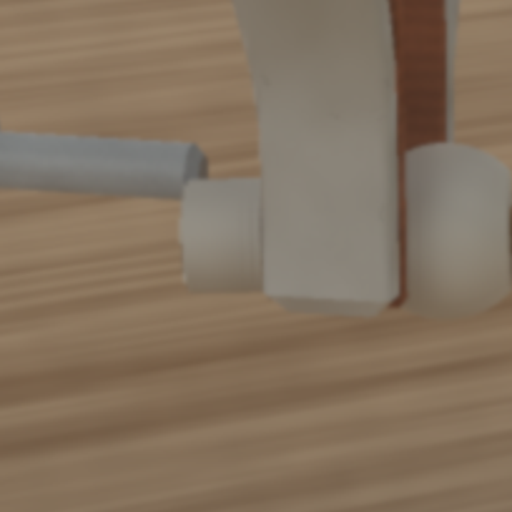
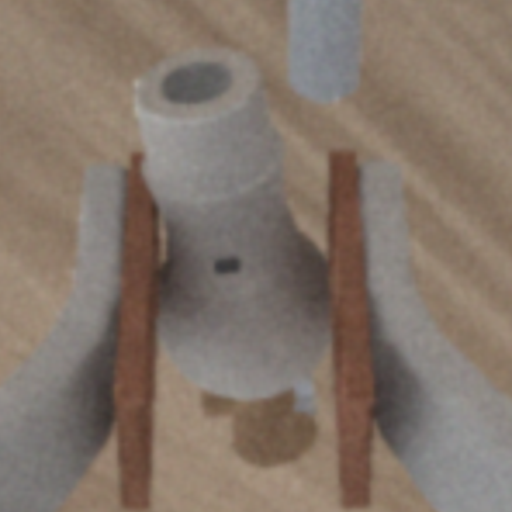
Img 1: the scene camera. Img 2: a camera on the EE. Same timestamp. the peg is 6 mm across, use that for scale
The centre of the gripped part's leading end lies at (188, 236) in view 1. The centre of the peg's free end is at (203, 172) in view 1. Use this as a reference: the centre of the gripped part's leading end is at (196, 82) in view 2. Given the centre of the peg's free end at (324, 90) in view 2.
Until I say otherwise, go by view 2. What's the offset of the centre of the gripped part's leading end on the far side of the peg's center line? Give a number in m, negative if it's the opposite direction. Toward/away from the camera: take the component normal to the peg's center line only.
0.0035
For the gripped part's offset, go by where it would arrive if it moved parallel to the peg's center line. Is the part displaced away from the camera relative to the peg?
Yes
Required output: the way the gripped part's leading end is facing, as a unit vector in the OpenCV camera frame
[-0.18, -0.78, -0.60]
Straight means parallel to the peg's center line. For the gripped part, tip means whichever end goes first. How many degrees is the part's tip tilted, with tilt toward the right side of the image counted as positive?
-9°
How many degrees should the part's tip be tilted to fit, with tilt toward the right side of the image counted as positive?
9°
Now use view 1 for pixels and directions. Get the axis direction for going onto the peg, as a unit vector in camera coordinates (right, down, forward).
[-0.97, -0.06, 0.22]
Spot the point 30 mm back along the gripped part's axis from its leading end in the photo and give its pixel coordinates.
(487, 230)
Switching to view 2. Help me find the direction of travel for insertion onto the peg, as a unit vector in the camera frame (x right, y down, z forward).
[-0.02, -0.76, -0.64]
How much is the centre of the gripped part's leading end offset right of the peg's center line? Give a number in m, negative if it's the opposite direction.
-0.0110
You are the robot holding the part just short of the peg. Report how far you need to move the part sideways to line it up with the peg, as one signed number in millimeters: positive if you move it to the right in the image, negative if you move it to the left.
+11.0 mm
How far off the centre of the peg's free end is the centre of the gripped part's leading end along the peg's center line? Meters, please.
0.0017 m
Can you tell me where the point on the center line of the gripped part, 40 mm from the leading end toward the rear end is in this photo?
(269, 413)
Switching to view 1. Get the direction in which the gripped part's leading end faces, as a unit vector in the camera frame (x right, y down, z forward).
[-1.00, 0.02, 0.08]
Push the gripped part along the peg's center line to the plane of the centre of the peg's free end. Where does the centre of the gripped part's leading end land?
(172, 235)
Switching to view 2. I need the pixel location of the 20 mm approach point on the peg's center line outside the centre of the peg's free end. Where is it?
(320, 265)
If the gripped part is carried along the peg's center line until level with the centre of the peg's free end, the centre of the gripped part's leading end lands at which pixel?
(196, 67)
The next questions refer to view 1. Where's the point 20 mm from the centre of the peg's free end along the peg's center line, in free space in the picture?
(391, 184)
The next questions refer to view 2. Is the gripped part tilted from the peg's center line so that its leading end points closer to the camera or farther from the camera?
Farther
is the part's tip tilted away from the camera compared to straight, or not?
yes
